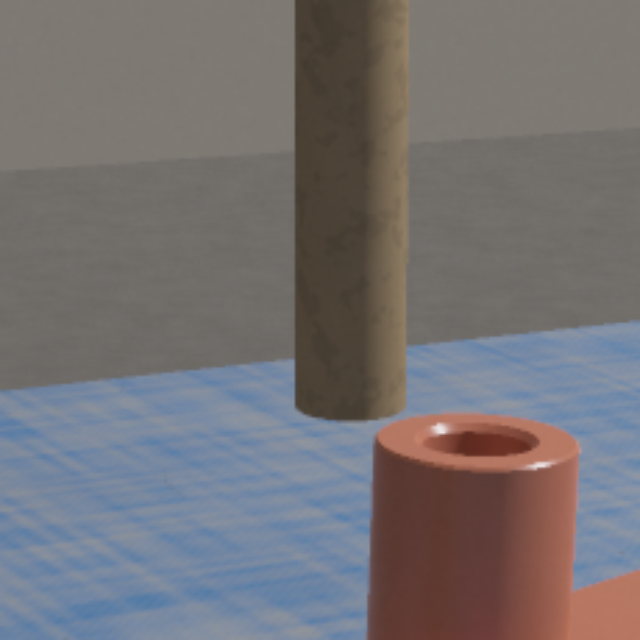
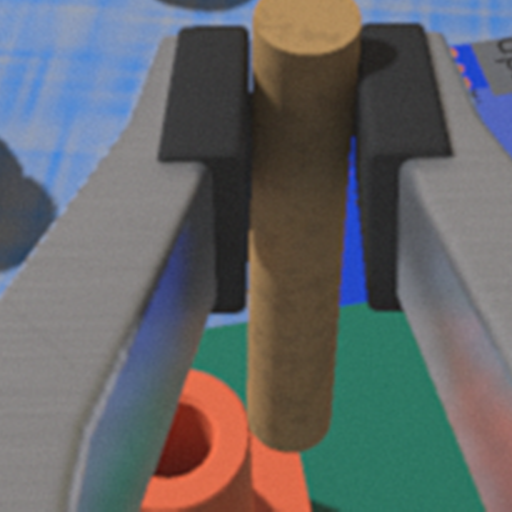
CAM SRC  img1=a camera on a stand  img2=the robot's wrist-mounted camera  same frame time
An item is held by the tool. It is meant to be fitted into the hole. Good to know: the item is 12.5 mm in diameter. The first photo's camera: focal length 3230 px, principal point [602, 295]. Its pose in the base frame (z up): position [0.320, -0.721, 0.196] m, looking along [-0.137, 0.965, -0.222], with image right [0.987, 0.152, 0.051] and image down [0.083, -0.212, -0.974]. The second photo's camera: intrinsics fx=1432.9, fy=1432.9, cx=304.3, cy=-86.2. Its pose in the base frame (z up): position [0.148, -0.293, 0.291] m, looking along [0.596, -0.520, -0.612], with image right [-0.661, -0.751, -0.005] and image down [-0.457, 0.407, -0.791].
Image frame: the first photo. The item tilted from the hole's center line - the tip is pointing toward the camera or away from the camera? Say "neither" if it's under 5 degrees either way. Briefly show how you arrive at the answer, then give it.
If it were straight, the item would be seen about 75° from end-on
It's seen about 74° from end-on
Its back end leans 75 - 74 = 1° toward the camera, so its tip points away from the camera
Answer: neither

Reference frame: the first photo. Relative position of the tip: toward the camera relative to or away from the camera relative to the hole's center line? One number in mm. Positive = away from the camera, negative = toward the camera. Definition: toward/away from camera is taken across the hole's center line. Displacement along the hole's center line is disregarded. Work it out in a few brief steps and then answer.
The first photo: tip at [350, 405], hole at [477, 439]
The second photo: tip at [289, 415], hole at [170, 436]
Let g be the gap along the axis, d the offset away from the first photo's camera, and s the offset to the right in the first photo
s ≈ -14.8 mm
In the first photo it looks 3.2 mm out along the axis: 0.96 g + 0.27 d + 0.01 s = 3.2
In the second photo it looks 17.8 mm across the axis (right is positive): -0.73 d - 0.68 s = 17.8
Solving: g = 6.5 mm, d = -10.6 mm
Answer: -10.6
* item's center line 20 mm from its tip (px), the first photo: [351, 234]
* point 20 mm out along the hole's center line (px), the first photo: [484, 273]
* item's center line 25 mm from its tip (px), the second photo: [294, 310]
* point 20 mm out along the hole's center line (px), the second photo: [162, 356]
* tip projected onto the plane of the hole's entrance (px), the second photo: [290, 439]
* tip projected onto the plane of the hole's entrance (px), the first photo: [348, 459]
